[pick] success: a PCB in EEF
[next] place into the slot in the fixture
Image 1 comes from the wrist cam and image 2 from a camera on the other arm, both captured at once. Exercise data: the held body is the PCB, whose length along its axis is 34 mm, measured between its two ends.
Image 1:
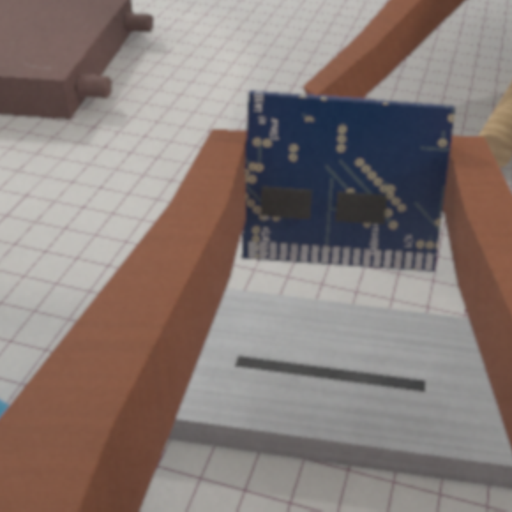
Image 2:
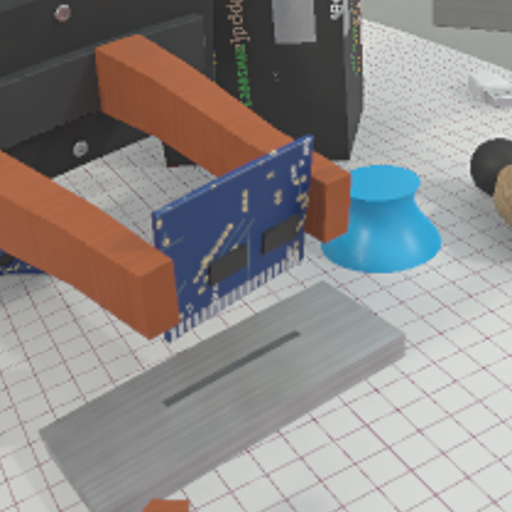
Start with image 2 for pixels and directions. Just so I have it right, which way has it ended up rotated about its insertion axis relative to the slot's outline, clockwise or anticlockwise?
Anticlockwise
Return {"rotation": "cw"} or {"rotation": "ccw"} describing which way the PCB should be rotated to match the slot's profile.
{"rotation": "cw"}
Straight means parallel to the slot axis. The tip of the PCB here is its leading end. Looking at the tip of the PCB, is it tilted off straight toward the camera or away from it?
Away
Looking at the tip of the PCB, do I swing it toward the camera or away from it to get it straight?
Toward
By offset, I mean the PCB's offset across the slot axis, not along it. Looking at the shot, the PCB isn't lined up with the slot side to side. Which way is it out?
Right
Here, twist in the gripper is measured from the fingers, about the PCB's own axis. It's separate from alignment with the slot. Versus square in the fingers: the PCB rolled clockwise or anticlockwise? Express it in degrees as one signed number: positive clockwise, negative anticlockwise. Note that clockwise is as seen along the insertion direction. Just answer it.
-1
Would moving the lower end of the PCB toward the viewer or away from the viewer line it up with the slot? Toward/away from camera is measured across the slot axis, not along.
Away
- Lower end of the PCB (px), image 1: [338, 263]
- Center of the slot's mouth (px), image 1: [329, 373]
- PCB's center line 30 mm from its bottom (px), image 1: [350, 117]
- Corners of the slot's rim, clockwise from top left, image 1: [237, 355], [425, 380], [425, 392], [234, 366]
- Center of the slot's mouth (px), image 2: [233, 366]
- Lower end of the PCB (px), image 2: [236, 298]
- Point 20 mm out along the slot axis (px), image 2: [220, 296]
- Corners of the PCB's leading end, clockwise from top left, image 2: [164, 340], [297, 257], [302, 261], [169, 344]
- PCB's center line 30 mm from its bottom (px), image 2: [236, 186]
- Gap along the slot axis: 23.0 mm
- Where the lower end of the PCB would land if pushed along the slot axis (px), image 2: [250, 381]
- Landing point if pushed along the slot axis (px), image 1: [334, 343]
